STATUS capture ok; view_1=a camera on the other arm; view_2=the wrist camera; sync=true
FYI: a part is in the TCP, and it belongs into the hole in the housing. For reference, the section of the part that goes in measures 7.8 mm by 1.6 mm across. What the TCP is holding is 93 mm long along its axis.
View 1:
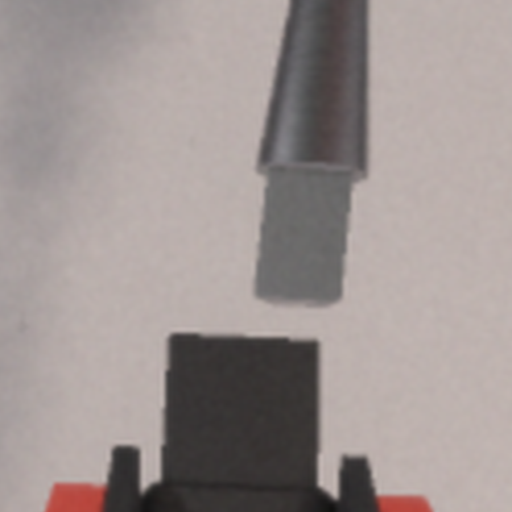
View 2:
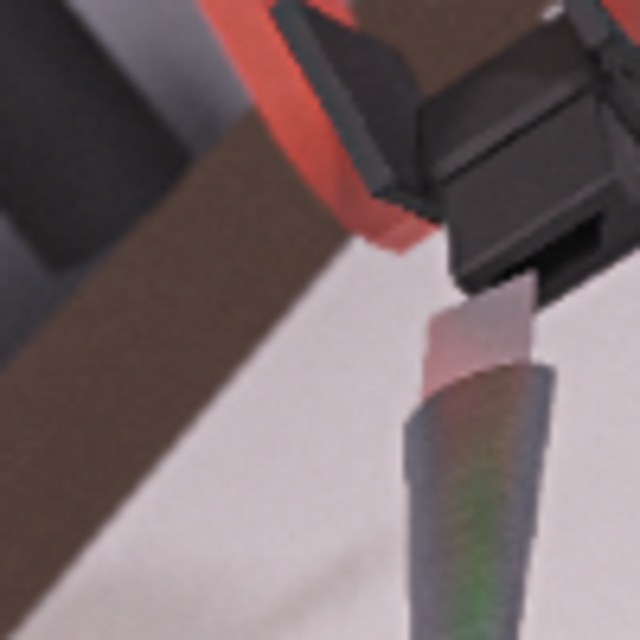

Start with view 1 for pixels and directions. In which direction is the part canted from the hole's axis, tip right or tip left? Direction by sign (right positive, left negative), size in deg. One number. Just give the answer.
-4
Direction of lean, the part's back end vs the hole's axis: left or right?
right
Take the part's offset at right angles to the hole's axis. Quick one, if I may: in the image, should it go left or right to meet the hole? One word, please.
left
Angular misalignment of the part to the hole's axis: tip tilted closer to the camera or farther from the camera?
farther
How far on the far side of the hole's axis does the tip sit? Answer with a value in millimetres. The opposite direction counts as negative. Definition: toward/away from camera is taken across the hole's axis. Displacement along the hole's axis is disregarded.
-1.6
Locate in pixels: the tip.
(297, 303)
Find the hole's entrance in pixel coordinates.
(243, 347)
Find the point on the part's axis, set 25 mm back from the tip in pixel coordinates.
(324, 51)
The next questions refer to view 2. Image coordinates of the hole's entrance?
(554, 259)
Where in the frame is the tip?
(486, 302)
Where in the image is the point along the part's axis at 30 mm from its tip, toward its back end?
(470, 567)
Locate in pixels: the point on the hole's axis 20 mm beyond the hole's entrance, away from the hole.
(580, 414)
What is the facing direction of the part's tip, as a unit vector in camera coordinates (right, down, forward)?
[0.12, -0.44, 0.89]
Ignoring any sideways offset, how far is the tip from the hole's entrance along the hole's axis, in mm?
3.7 mm
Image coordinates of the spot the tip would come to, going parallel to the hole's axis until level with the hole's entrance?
(483, 276)
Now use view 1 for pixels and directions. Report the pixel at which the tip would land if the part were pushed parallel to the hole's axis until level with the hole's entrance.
(296, 342)
